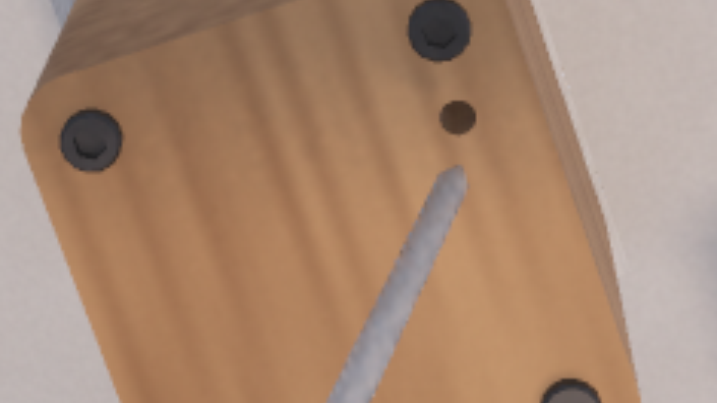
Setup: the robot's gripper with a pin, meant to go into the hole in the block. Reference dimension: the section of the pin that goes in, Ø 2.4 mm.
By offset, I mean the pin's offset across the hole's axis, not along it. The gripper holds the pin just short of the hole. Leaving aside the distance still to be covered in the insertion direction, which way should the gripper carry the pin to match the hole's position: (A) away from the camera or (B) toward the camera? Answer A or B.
B
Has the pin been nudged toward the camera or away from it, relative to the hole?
Away from it
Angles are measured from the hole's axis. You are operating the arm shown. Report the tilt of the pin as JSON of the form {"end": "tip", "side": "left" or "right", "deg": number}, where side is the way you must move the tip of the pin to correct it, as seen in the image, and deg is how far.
{"end": "tip", "side": "left", "deg": 11}
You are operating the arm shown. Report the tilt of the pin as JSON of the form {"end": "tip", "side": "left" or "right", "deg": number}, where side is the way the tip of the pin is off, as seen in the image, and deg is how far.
{"end": "tip", "side": "right", "deg": 11}
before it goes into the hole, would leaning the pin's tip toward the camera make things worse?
yes
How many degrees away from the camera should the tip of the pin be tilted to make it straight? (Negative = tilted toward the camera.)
2°
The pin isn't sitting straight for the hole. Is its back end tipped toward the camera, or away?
Away
